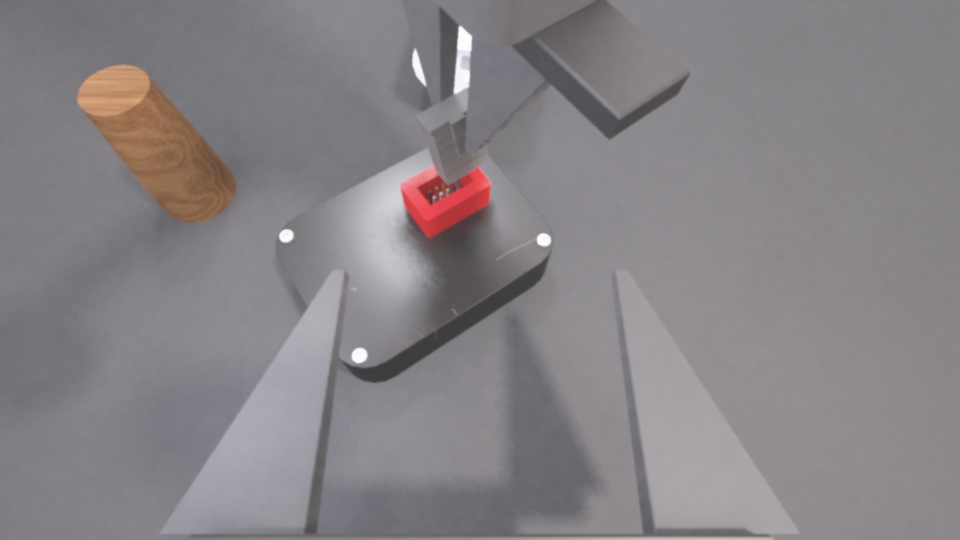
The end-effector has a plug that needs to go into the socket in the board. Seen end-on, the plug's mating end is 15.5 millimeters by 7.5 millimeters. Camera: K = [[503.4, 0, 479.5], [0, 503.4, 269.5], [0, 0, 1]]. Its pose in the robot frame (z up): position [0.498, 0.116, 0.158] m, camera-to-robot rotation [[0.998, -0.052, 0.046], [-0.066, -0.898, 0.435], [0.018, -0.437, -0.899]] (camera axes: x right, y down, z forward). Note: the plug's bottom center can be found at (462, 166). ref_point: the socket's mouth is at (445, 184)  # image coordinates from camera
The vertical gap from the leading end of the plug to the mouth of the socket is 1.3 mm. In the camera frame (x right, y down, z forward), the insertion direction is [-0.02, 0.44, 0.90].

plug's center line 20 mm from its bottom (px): (451, 118)
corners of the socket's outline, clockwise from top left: (416, 187), (459, 163), (474, 181), (430, 205)
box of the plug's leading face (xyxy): [435, 147, 489, 186]
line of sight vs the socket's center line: 35.7 degrees
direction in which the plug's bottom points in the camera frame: [0.13, 0.50, 0.86]
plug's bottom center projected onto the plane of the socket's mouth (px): (462, 169)
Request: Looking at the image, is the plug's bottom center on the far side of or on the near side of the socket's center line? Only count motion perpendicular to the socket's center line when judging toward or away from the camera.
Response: far side
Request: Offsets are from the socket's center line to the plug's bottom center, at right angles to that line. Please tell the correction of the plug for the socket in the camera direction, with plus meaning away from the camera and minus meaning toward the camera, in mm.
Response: -5 mm
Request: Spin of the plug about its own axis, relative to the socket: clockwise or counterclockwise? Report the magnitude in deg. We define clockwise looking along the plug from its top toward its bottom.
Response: clockwise, 0.9 degrees
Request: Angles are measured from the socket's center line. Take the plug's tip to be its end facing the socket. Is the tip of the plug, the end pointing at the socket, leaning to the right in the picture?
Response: Yes
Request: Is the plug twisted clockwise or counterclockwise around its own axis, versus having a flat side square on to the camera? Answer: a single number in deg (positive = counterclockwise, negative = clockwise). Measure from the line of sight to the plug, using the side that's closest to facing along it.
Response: 22.5
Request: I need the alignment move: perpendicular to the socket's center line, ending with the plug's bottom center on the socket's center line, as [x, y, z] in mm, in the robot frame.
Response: [-5.7, -5.4, 0.0]
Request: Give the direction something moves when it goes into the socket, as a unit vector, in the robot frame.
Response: [0.00, 0.00, -1.00]
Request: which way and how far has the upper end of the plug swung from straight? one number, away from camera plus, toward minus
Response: +4.8°
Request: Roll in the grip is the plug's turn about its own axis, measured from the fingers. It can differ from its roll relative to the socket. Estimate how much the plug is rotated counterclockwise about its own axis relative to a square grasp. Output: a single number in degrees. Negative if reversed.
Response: -4.1
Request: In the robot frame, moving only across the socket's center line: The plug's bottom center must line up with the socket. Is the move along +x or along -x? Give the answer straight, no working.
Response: -x
